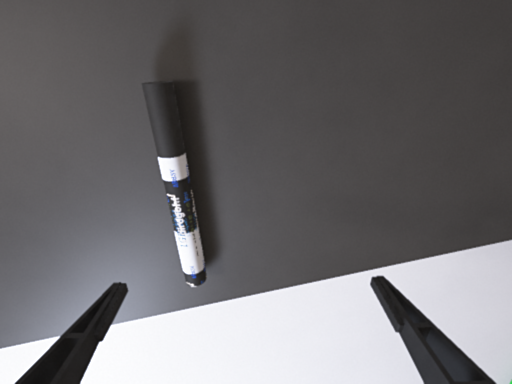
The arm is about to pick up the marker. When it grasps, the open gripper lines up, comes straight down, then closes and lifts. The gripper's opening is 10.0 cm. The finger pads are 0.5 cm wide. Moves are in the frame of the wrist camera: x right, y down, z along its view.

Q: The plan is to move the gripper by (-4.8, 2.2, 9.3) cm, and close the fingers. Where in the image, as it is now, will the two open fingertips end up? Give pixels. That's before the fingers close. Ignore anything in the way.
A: (122, 271) and (255, 268)

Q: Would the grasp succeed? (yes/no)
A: yes
